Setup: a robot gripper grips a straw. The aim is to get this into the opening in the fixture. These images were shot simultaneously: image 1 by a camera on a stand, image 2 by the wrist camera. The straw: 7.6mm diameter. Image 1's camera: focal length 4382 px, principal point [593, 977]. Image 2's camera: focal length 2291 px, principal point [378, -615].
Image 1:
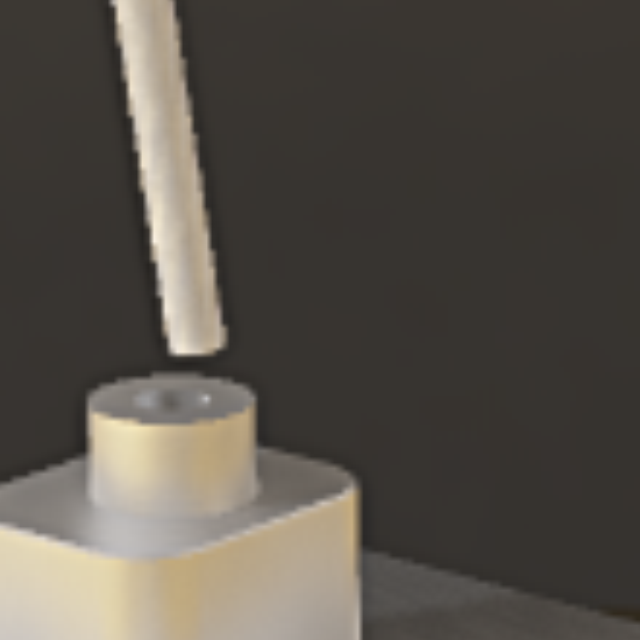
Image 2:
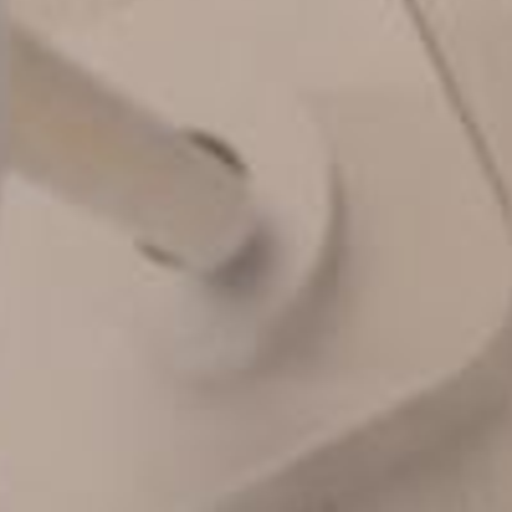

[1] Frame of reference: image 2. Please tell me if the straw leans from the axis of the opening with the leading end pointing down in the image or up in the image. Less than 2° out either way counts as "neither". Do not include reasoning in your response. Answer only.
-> neither
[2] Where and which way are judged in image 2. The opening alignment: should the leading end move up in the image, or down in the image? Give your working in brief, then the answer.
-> Leading end at [206, 214], opening at [185, 197]
Gap along the axis ≈ 8.1 mm
Pushed straight in, it lands at [221, 234]
Its miss has a component of 37.3 px down in the image
Scale that way ≈ 13.37 px/mm
Offset = 37.3 / 13.37 = 2.8 mm
So: up
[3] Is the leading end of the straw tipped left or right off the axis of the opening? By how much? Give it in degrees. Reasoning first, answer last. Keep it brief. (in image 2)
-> Leading end at [206, 214]
30 mm back along its center line: [74, 136]
If it were straight, that would be at [137, 123]
The difference has a component of 62.5 px left
At about 15.52 px/mm, that's 62.5 / 15.52 = 4.0 mm
Its top leans asin(4.0 / 30) = 8° that way, so its leading end points right
So: 8° right
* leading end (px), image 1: [197, 345]
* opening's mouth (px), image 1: [171, 399]
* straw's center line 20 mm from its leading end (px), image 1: [175, 204]
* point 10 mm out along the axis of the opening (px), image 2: [164, 170]
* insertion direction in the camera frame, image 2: [0.08, 0.50, 0.86]
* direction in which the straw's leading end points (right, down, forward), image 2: [0.21, 0.47, 0.85]
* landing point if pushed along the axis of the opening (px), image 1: [199, 402]
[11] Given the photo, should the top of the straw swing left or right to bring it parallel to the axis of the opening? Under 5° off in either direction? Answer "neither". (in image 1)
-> right
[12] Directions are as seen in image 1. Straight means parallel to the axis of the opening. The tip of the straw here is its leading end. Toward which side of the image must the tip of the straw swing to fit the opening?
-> Left
